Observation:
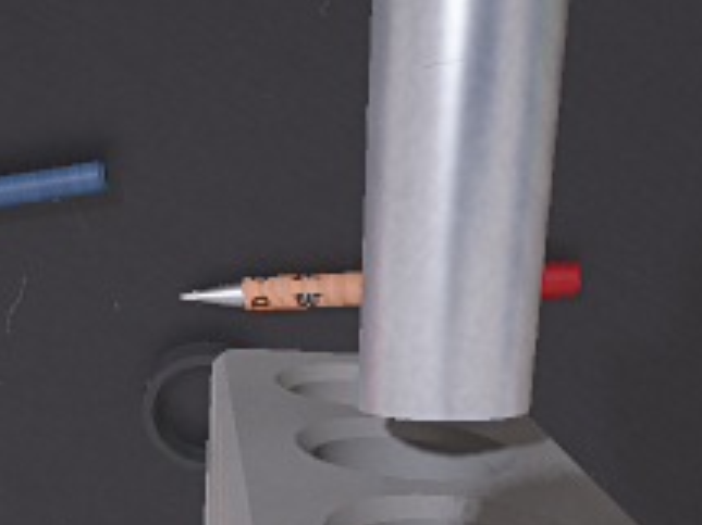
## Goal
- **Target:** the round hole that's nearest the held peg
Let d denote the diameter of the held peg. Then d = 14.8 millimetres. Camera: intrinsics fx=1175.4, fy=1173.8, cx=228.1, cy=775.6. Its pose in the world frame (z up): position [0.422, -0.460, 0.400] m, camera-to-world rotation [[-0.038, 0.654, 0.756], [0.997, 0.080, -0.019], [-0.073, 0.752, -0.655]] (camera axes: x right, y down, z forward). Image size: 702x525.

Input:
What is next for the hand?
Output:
Tilt the held peg's tail end 5° right and 5° toward the camera, pivoting on its tip. Shift the held peg 3 mm left. Then push it straight in.

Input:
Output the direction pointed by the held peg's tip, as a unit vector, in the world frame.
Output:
[0.91, 0.07, 0.40]

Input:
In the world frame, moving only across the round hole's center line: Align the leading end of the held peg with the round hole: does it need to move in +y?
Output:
no

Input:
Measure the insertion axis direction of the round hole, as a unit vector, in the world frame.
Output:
[0.95, 0.00, 0.31]
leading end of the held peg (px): (442, 407)
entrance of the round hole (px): (404, 446)
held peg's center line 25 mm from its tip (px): (464, 75)
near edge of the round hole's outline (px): (399, 472)
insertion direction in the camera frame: [-0.06, 0.85, 0.52]
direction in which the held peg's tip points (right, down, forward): [0.01, 0.90, 0.43]
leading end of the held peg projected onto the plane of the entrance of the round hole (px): (436, 448)
